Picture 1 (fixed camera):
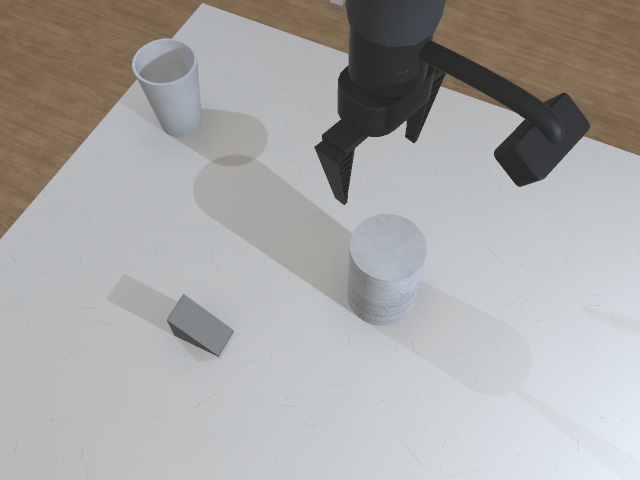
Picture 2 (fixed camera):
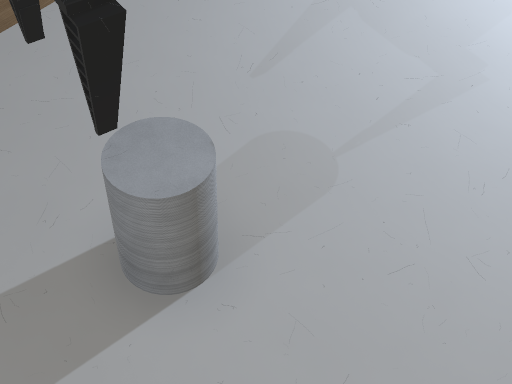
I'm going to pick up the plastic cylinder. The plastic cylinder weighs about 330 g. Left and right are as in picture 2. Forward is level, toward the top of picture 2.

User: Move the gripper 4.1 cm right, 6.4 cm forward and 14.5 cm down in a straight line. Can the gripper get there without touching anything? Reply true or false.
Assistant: false
